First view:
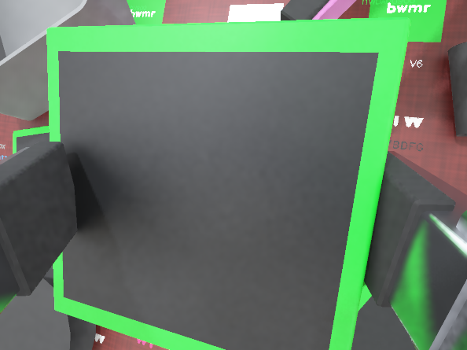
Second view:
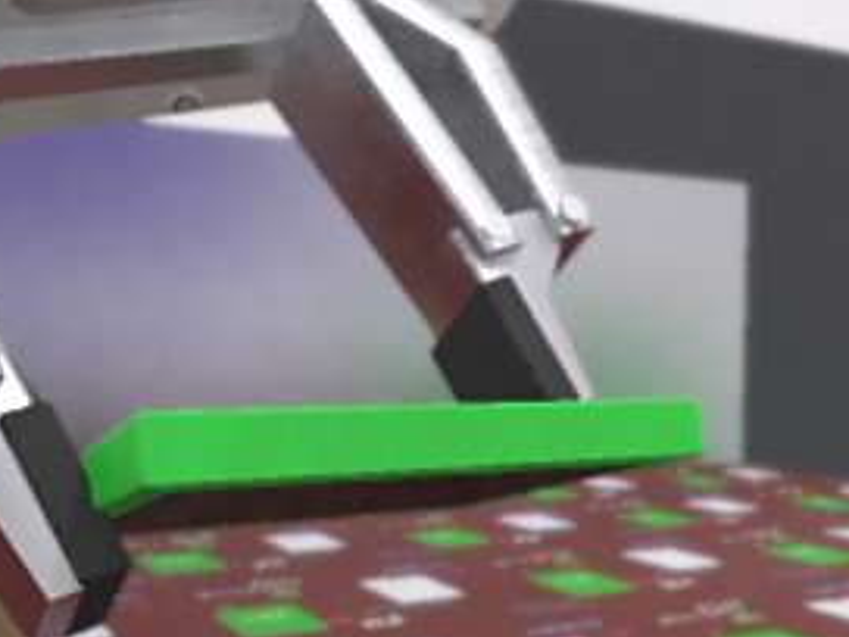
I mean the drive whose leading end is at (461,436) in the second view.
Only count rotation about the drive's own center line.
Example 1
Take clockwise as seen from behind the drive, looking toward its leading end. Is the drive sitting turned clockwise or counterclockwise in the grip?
counterclockwise
